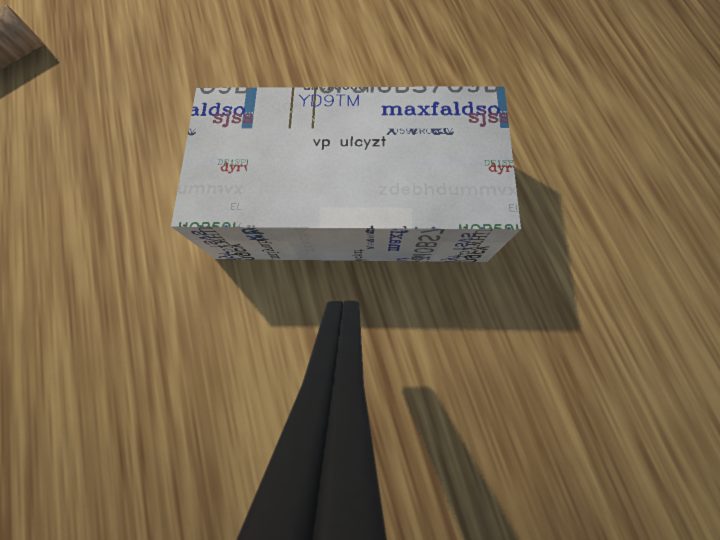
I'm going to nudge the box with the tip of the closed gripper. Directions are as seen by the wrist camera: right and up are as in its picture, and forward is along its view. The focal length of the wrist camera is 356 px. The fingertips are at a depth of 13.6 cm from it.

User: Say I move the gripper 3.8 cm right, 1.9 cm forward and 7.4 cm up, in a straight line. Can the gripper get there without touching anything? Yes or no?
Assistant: No

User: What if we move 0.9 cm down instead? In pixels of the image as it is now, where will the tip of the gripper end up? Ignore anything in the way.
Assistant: [343, 326]
